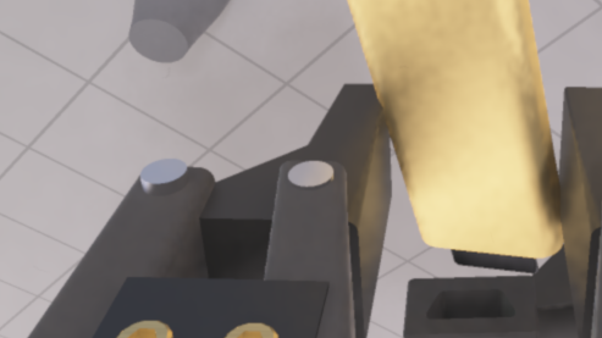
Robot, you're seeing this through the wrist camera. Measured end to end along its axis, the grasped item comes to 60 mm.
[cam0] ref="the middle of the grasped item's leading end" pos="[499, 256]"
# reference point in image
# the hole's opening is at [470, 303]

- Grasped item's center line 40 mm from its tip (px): [444, 31]
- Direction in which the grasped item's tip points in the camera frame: [0.19, 0.82, 0.54]
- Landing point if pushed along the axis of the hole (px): [501, 304]
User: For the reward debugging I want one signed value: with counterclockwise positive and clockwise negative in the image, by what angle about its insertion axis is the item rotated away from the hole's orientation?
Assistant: -17°
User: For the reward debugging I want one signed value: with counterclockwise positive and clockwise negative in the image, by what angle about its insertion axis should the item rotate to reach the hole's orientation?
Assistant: 17°
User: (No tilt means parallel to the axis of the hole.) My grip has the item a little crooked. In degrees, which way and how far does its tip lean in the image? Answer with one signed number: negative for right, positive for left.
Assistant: -8°
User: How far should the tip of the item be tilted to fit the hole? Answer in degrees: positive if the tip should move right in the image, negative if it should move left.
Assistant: -8°
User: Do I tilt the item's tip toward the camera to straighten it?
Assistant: Yes.
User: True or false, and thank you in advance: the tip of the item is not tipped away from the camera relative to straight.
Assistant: False
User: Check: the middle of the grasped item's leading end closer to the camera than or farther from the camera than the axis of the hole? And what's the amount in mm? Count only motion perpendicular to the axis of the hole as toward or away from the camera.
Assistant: 0 mm
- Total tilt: 10°
